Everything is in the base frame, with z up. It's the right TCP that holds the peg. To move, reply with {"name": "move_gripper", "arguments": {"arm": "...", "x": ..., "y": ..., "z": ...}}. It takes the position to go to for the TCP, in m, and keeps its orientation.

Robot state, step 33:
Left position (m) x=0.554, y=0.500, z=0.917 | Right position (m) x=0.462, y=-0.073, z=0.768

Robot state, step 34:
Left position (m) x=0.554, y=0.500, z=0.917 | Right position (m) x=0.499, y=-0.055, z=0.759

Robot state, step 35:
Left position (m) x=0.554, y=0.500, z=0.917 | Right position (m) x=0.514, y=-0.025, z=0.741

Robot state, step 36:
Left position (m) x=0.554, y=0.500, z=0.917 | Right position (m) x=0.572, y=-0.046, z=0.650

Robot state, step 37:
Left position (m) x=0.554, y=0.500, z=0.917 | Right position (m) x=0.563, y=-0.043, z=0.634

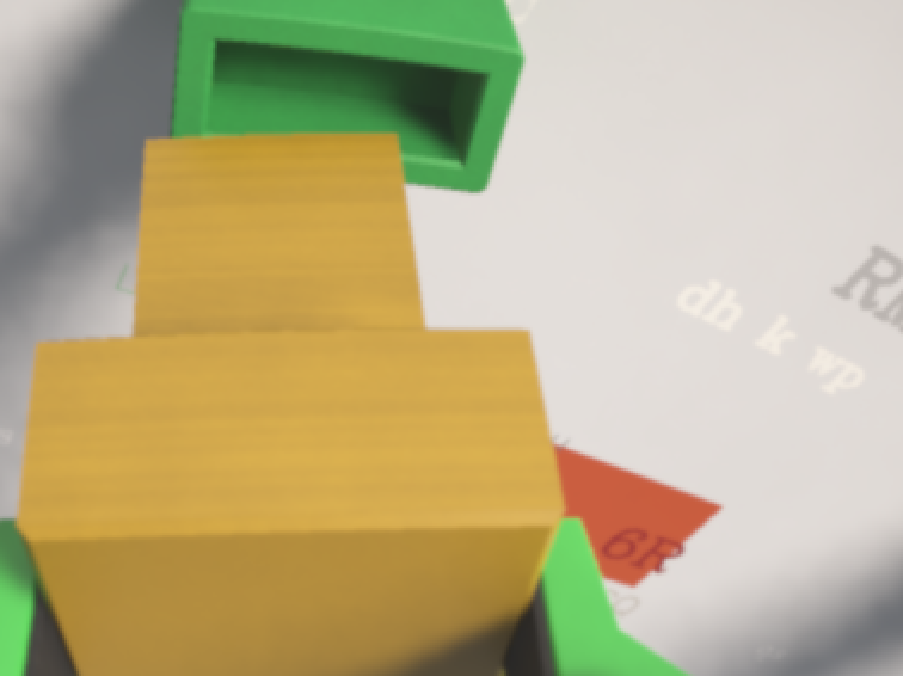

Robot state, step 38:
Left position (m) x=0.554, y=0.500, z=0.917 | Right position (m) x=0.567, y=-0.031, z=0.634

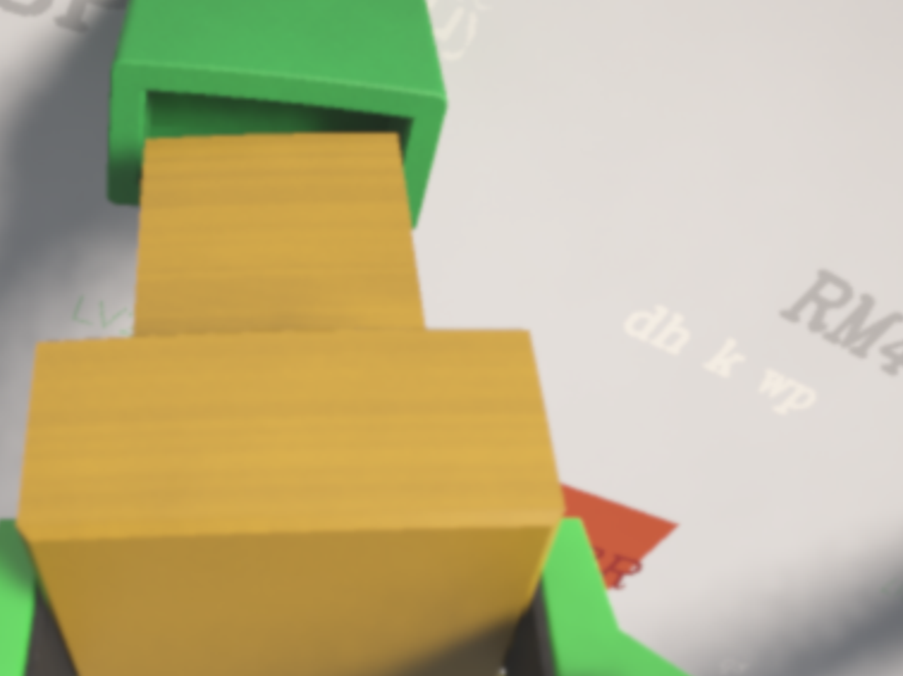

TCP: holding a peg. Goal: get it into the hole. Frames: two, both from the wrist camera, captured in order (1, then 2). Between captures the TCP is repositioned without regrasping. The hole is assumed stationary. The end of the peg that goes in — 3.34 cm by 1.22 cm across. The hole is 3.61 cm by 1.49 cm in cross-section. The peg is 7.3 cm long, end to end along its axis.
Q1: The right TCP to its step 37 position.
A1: {"name": "move_gripper", "arguments": {"arm": "right", "x": 0.563, "y": -0.043, "z": 0.634}}
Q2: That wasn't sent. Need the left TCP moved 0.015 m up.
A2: {"name": "move_gripper", "arguments": {"arm": "left", "x": 0.554, "y": 0.500, "z": 0.932}}
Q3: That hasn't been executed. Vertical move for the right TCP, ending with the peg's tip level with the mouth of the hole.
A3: {"name": "move_gripper", "arguments": {"arm": "right", "x": 0.567, "y": -0.031, "z": 0.629}}
